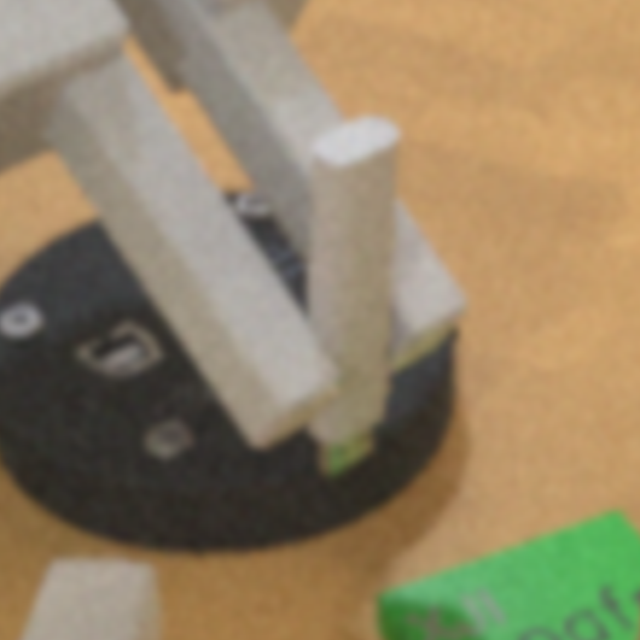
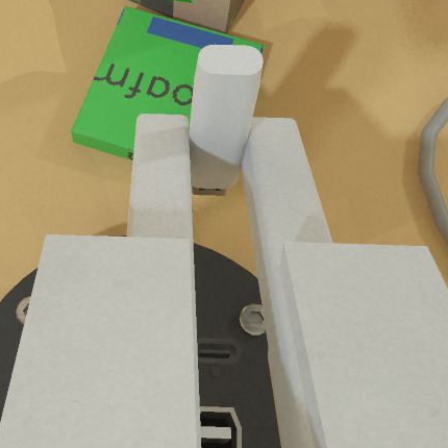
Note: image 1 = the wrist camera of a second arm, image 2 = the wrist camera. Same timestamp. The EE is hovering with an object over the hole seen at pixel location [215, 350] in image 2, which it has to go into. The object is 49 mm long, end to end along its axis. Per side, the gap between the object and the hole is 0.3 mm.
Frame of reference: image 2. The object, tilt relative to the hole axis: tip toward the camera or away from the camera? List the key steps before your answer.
If it were straight, the object would be seen about 23° from end-on
It's seen about 27° from end-on
Its top leans 27 - 23 = 4° away from the camera, so its tip points toward the camera
So: toward

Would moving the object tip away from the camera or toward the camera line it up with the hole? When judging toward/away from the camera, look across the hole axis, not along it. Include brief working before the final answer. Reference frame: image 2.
Image 2: tip at [209, 190], hole at [215, 350]
Image 1: tip at [344, 458], hole at [187, 401]
Let g be the gap along the axis, d the offset away from image 2's camera, and s the offset to the right in image 2
s ≈ -10.3 mm
In image 2 it looks 31.2 mm out along the axis: 0.21 g + 0.97 d + 0.15 s = 31.2
In image 1 it looks -9.7 mm out along the axis: 0.78 g - 0.58 d - 0.21 s = -9.7
Solving: g = 8.5 mm, d = 31.9 mm
So: toward

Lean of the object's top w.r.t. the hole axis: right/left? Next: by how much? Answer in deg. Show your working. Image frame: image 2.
Tip at [209, 190]
30 mm back along its center line: [220, 119]
If it were straight, that would be at [221, 127]
The difference has a component of 2.6 px left
At about 5.37 px/mm, that's 2.6 / 5.37 = 0.5 mm
Its top leans asin(0.5 / 30) = 1° that way, so its tip points right
So: 1° left
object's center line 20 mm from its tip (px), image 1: [349, 341]
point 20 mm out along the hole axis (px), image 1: [174, 288]
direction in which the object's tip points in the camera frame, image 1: [-0.02, 0.63, 0.78]
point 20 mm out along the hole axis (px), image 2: [224, 330]
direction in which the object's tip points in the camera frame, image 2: [-0.01, 0.47, 0.88]
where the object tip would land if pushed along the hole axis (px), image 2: [206, 205]
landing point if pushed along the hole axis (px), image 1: [345, 505]

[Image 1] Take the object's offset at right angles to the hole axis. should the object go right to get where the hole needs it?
no

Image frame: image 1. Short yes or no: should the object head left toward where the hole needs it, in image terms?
Yes
